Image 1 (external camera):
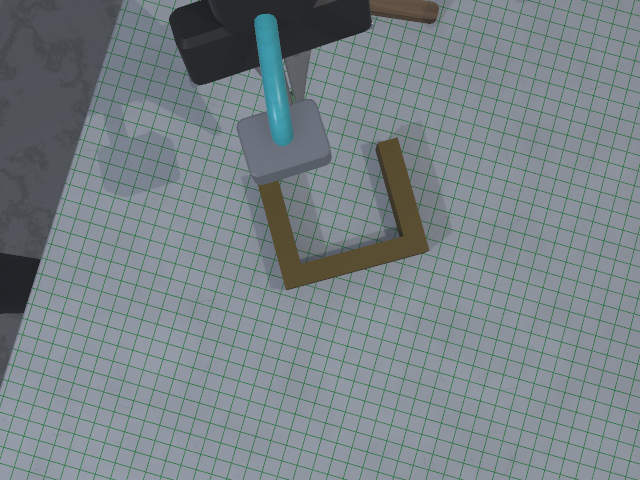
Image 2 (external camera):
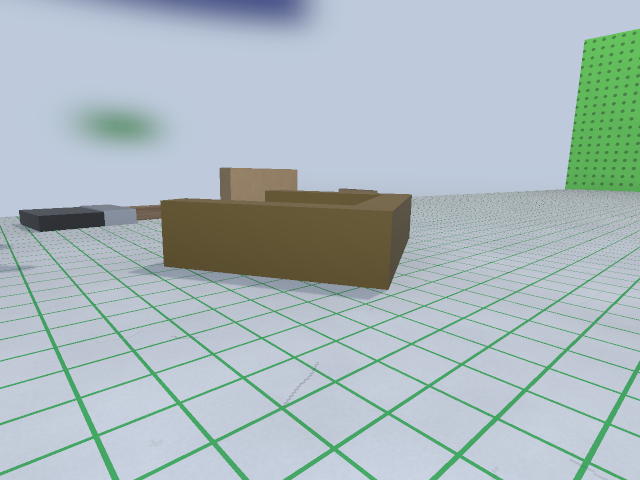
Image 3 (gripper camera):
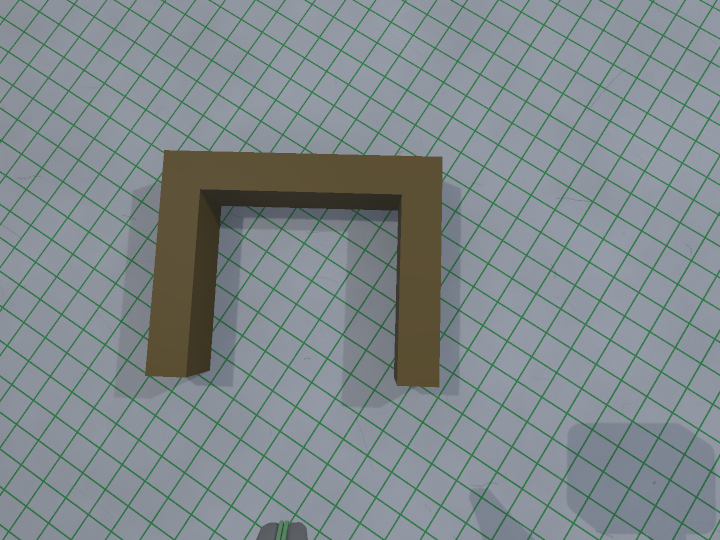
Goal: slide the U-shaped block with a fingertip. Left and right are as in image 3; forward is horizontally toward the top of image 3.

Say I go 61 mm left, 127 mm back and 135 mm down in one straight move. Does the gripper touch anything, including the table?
No
